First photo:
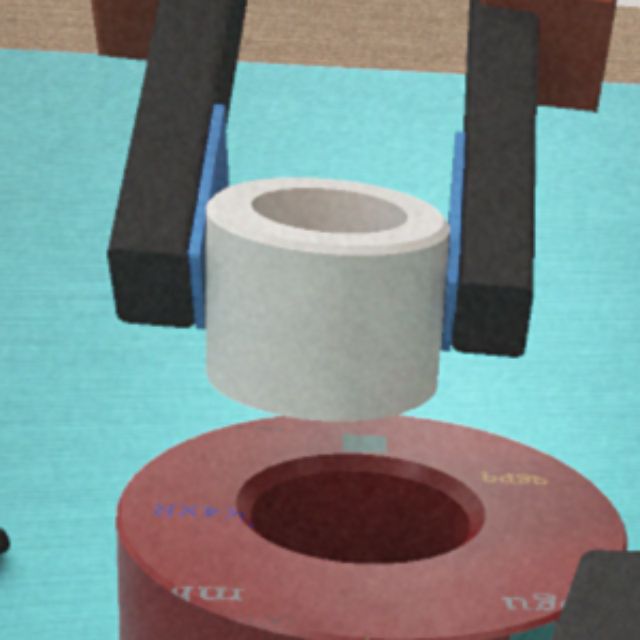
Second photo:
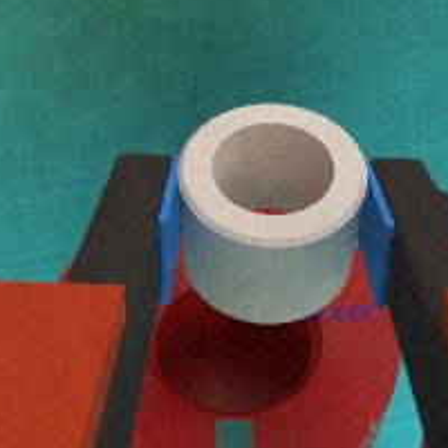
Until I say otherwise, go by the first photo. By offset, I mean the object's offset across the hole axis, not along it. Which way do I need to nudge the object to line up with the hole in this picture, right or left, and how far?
Right, 6 mm
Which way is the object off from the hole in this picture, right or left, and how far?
Left, 6 mm
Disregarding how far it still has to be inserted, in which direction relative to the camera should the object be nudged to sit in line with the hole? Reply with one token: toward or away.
away
